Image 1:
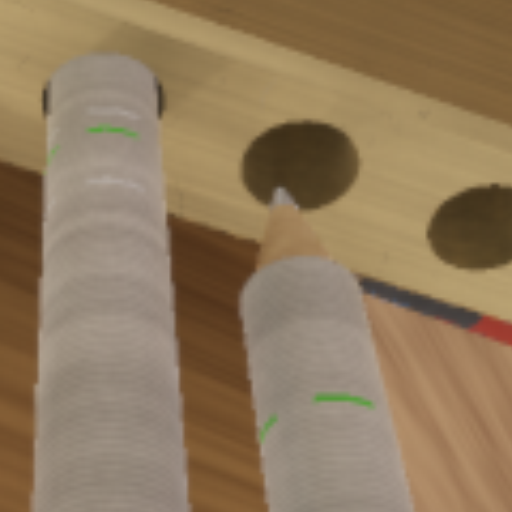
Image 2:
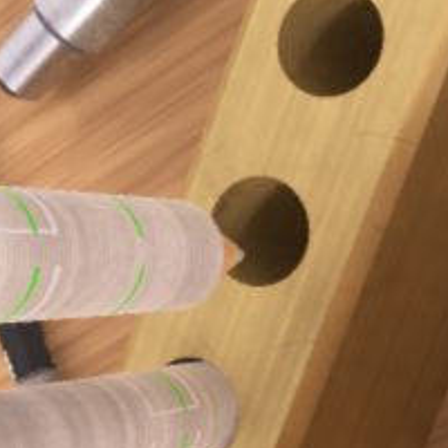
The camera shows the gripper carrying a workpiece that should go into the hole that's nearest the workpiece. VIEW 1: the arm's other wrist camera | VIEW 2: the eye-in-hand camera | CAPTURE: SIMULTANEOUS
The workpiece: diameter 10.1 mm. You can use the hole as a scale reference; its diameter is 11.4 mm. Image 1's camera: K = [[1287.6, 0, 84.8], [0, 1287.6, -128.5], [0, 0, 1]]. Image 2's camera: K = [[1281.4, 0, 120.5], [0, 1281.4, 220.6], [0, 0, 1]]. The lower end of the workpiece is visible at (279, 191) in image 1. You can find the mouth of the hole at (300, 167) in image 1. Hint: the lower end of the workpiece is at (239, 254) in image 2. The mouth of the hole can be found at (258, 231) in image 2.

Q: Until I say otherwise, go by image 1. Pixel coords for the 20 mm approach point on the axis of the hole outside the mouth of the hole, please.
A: (335, 332)
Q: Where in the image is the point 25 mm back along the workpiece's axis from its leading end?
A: (323, 420)
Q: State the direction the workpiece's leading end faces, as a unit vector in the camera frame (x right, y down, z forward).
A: [0.00, -0.48, 0.88]
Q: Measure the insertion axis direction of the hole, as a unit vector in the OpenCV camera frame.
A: [0.00, -0.48, 0.88]
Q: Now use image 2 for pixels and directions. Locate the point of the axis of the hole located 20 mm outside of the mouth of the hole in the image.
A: (159, 227)
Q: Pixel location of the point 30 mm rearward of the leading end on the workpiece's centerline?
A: (70, 254)
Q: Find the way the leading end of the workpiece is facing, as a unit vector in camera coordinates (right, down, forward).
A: [0.53, 0.02, 0.85]
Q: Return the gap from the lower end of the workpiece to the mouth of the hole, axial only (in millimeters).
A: 4 mm
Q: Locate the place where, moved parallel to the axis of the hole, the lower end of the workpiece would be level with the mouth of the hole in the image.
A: (255, 254)
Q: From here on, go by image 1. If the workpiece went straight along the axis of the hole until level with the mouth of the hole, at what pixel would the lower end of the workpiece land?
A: (274, 164)
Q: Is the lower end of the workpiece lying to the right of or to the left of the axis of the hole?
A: left
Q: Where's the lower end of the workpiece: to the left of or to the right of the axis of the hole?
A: left
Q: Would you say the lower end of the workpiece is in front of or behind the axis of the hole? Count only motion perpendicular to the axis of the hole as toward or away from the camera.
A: in front
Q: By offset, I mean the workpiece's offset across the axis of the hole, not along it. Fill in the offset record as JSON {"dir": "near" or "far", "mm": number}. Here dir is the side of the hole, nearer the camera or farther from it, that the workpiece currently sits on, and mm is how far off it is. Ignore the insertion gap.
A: {"dir": "near", "mm": 1}
